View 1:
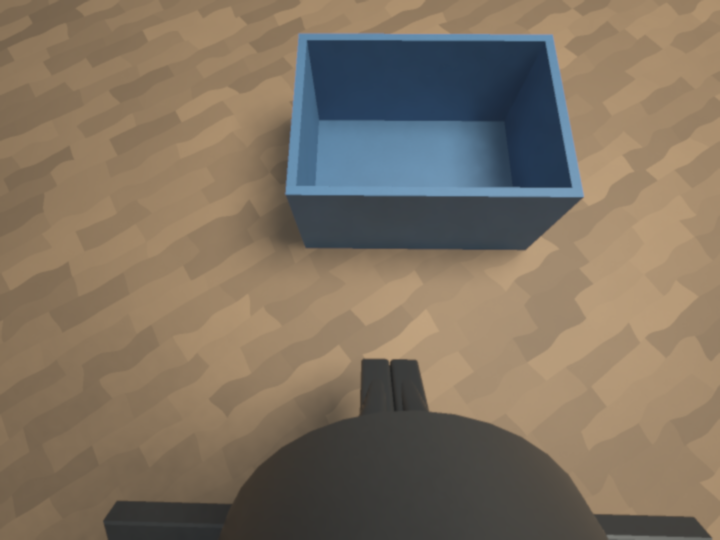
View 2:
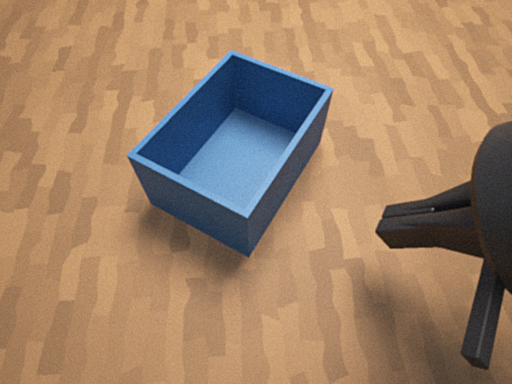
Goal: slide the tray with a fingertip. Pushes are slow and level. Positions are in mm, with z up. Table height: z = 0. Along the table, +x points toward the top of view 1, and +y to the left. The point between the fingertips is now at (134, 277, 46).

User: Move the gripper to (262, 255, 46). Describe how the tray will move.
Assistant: It slides along with almost no turn.
